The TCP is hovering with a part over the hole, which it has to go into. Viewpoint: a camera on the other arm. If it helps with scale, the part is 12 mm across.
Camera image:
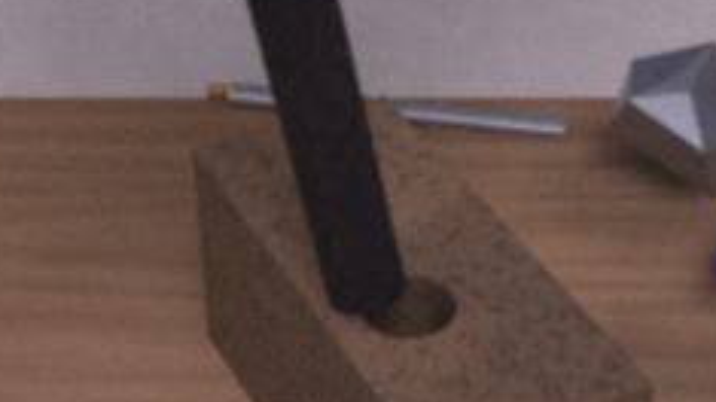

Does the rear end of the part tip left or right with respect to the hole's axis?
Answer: Left
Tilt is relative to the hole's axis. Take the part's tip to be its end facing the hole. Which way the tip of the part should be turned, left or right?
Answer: It should be turned to the left.
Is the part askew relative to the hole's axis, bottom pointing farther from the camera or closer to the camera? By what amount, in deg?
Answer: Closer, 5°
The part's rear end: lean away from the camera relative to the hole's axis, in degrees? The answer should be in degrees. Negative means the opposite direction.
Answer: 5
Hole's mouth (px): (408, 306)
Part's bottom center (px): (367, 291)
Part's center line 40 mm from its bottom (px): (306, 51)
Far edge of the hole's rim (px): (408, 275)
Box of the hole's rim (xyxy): [359, 275, 456, 338]
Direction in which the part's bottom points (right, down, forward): [0.21, 0.78, 0.59]
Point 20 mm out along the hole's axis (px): (410, 198)
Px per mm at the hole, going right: 6.7
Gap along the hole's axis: 2.2 mm
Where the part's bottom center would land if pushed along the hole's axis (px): (367, 302)
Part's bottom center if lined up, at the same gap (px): (408, 294)
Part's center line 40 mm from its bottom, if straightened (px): (367, 59)
